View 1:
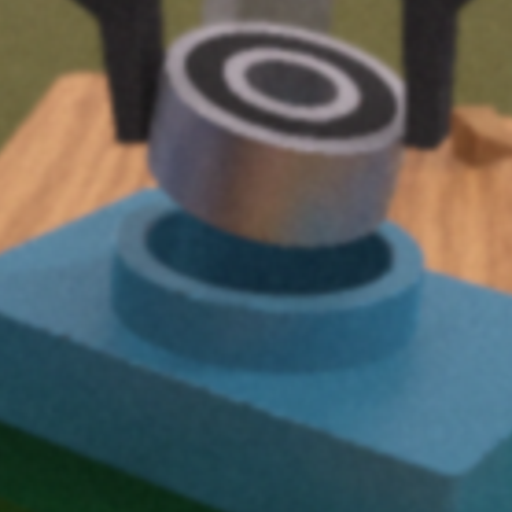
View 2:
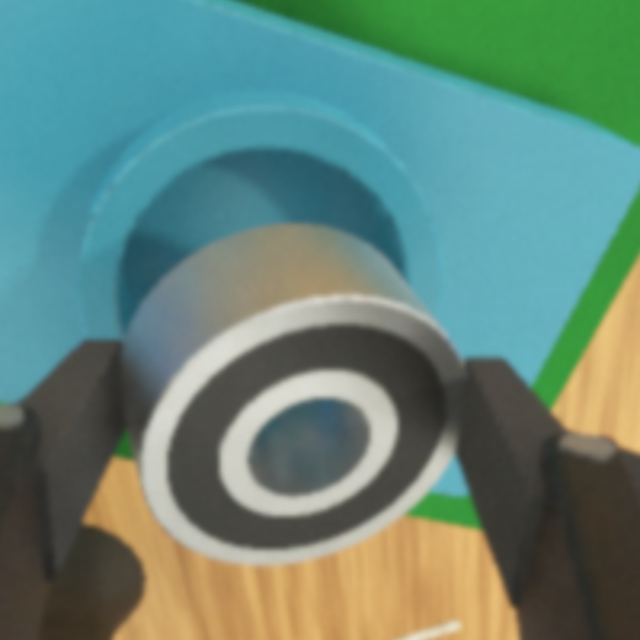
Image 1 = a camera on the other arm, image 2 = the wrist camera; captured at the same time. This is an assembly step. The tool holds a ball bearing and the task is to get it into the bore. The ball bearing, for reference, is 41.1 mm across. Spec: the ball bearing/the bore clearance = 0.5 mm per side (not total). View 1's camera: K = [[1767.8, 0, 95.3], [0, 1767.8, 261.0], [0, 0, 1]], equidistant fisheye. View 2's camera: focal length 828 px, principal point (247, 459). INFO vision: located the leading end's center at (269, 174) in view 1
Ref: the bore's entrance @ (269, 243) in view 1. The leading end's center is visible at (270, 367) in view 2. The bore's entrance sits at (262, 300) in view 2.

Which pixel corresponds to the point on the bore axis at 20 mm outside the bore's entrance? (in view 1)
(279, 131)
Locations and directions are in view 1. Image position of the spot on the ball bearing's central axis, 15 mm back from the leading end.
(288, 95)
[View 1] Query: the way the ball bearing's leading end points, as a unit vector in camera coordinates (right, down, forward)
[-0.16, 0.82, 0.55]
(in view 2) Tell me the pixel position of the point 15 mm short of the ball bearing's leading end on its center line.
(304, 437)
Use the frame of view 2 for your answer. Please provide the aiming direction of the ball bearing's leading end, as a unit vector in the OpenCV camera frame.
[-0.25, -0.65, 0.72]
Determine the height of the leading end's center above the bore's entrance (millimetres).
13.5 mm
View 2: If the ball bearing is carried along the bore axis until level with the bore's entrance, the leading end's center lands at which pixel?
(261, 324)
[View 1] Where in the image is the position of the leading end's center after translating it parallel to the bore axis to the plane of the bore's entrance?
(263, 251)
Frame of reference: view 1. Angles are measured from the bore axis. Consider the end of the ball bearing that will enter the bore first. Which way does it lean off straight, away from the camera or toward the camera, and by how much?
Away from the camera, 10°
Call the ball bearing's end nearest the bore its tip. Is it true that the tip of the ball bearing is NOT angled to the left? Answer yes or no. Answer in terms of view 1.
no
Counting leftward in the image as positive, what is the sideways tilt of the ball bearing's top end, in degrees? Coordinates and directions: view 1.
-8°
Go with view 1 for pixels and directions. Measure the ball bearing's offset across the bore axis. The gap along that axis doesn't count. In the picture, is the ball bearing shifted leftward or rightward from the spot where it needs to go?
It's shifted leftward.
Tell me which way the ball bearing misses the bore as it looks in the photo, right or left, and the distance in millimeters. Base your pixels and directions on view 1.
Left, 1.0 millimeters
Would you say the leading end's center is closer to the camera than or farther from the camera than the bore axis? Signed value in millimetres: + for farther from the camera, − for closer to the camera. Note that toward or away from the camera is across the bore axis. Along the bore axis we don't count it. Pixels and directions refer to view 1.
-3.7
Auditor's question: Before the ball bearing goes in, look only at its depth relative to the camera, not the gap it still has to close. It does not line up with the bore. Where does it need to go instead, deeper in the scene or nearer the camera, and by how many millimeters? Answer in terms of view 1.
Deeper in the scene, 3.7 mm
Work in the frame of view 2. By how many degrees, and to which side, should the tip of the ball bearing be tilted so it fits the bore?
8° to the right
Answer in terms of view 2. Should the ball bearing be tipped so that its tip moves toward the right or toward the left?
Its tip should move toward the right.
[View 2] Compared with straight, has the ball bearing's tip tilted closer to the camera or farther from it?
Closer to the camera.
